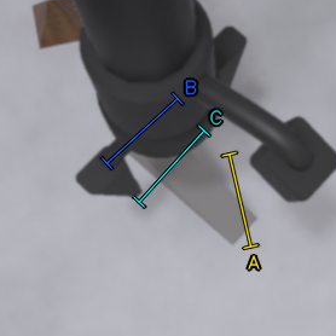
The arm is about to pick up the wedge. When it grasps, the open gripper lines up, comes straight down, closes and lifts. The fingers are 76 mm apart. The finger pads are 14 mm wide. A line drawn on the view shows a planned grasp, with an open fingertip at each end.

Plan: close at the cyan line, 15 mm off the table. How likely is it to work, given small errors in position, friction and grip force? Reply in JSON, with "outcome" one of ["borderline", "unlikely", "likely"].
{"outcome": "likely"}
